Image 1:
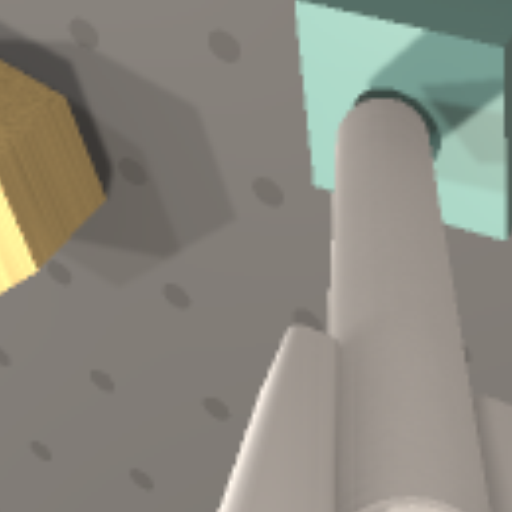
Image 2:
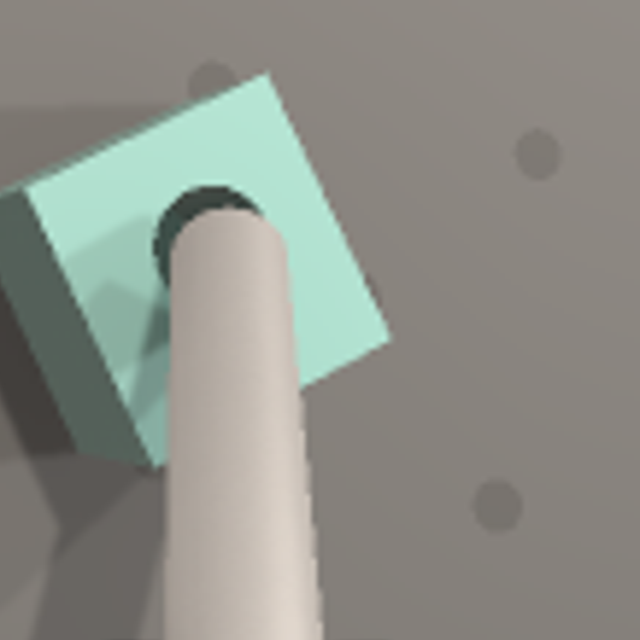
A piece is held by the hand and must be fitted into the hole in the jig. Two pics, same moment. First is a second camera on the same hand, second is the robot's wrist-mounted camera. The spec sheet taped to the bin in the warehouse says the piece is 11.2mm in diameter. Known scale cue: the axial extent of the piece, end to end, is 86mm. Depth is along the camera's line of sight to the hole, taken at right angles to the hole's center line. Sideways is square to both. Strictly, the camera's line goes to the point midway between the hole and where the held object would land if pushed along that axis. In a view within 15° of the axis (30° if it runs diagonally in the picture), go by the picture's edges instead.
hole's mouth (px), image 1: (395, 129)
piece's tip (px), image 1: (382, 142)
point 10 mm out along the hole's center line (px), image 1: (358, 178)
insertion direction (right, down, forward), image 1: [0.46, -0.51, 0.73]
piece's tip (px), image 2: (229, 260)
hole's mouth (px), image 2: (213, 248)
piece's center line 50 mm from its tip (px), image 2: (241, 590)
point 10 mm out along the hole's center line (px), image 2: (246, 243)
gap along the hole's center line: 4 mm
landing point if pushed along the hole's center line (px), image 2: (215, 261)
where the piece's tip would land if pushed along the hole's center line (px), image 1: (398, 122)
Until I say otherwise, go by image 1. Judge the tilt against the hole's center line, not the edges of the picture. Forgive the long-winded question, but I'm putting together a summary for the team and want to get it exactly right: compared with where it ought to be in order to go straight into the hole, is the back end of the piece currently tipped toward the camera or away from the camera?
Toward
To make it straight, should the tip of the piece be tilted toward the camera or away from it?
The tip should be tilted 33° toward the camera.
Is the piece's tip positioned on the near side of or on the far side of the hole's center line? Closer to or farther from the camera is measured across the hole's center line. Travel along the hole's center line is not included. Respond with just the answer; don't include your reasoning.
near side
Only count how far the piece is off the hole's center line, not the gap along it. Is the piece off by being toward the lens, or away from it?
Toward the lens, 1 mm.
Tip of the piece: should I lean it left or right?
Right.
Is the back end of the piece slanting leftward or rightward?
It slants rightward.
